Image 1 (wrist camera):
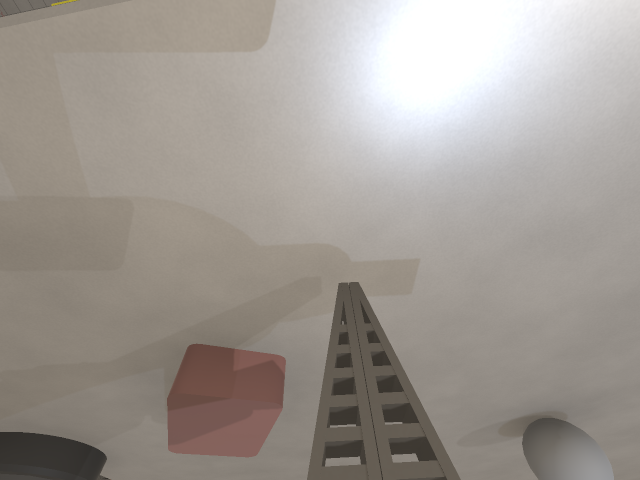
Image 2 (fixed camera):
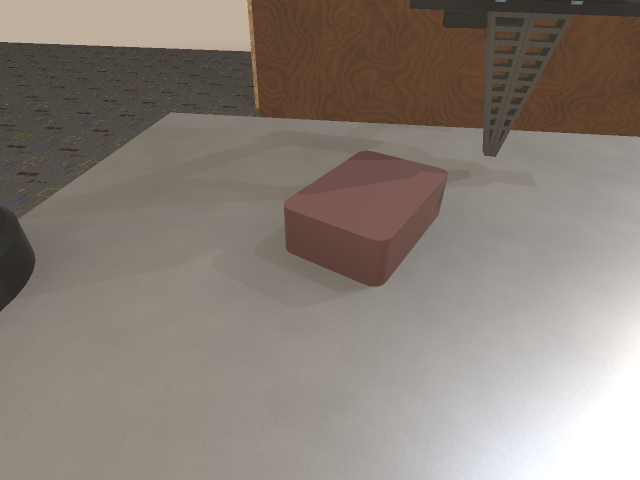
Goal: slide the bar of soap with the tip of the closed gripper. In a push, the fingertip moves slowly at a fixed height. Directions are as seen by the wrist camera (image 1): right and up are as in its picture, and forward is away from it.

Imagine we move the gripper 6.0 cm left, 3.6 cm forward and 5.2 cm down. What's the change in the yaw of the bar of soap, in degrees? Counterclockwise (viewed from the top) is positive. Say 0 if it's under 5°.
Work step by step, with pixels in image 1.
The push goes from (348, 292) to (217, 383).
In image 1, it goes mostly left.
The center of mass is at (225, 406).
The push's line passes above the center of mass.
Pushing left, above the center of mass, turns it counterclockwise.
Answer: 13
